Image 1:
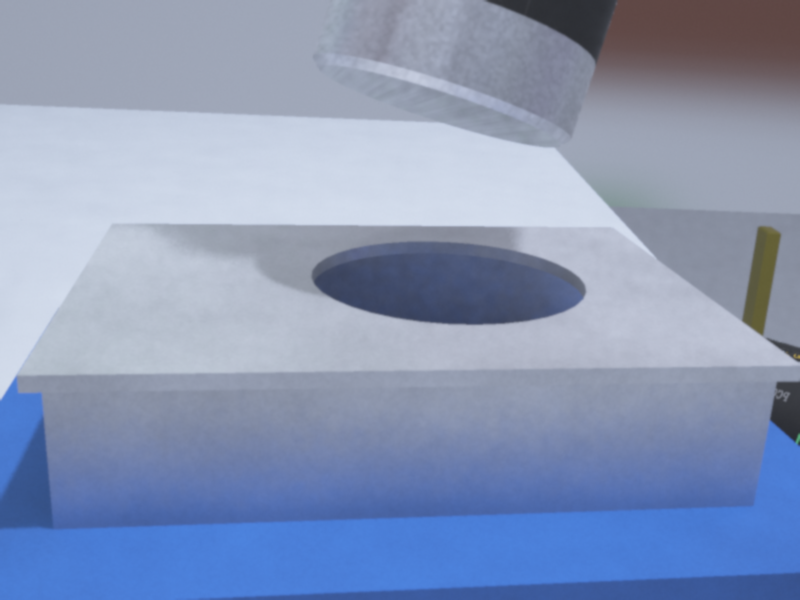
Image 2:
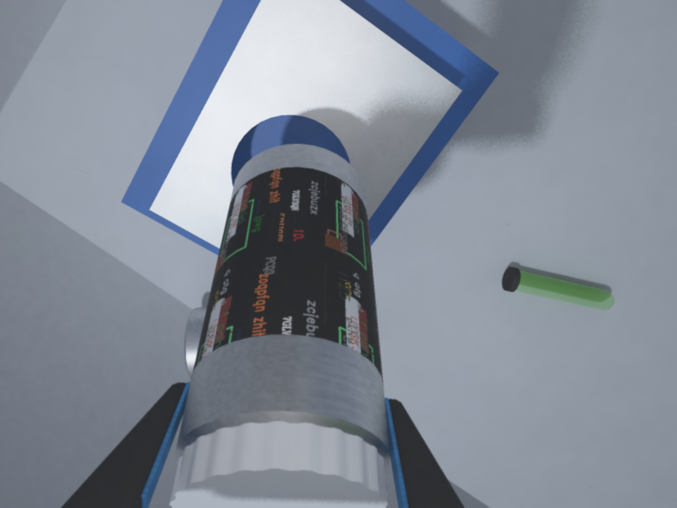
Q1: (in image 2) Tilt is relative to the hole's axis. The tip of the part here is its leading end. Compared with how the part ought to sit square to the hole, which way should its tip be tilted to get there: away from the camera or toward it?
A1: Away from the camera
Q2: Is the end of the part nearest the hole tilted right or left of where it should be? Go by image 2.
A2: left
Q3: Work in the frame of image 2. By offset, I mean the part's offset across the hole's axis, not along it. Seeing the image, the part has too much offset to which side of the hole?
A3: The right
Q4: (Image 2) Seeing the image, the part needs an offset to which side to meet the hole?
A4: The left
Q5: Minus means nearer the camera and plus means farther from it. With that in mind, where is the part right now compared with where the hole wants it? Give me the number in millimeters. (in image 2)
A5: -1.4 mm
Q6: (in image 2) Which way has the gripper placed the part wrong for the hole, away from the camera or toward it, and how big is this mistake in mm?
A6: Toward the camera, 1.4 mm.
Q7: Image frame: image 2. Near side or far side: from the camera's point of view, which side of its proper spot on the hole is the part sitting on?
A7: Near side
